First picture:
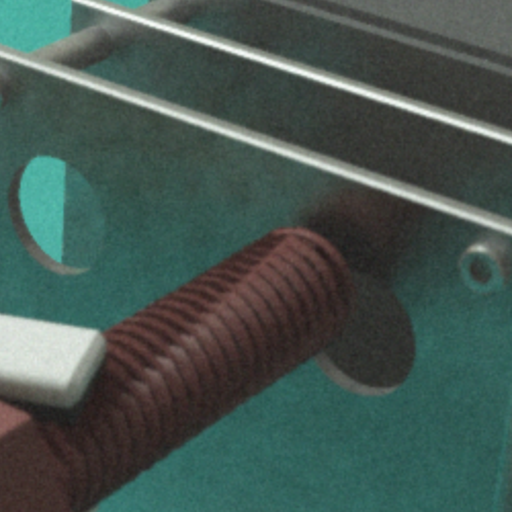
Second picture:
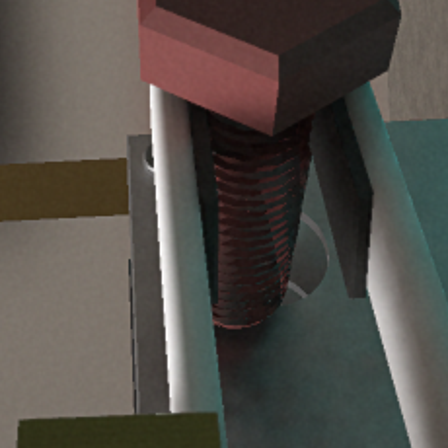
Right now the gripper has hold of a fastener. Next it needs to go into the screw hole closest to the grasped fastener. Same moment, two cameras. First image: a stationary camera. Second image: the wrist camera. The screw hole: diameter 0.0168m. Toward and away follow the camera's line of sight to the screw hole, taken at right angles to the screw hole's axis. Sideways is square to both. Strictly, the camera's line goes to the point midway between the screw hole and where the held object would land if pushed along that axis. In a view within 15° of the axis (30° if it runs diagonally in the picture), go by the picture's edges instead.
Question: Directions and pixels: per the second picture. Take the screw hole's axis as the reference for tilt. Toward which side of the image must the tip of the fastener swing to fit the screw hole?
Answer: Right
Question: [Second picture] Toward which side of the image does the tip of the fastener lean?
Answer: Left
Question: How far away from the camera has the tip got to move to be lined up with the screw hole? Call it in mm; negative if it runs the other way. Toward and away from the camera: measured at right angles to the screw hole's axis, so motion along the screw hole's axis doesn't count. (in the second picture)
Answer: 6.5
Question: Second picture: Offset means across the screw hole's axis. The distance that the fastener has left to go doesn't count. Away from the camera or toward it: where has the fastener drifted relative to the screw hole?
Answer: Toward it
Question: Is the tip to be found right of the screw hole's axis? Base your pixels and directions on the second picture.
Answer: No
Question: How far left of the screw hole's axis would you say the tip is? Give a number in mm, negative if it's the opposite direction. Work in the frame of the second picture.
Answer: 5.3
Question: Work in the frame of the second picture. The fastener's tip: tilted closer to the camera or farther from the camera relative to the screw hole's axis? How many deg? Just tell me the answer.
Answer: Farther, 1°
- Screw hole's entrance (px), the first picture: [357, 332]
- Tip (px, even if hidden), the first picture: [306, 284]
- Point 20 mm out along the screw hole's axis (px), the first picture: [266, 393]
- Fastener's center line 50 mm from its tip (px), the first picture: [40, 454]
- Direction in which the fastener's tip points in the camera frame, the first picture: [0.60, -0.37, 0.71]
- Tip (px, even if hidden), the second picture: [232, 277]
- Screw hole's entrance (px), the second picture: [270, 252]
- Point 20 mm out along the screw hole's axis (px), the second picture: [276, 181]
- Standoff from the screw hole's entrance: 3.9 mm
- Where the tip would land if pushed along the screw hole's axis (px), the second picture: [231, 290]
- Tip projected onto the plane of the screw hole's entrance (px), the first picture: [323, 274]
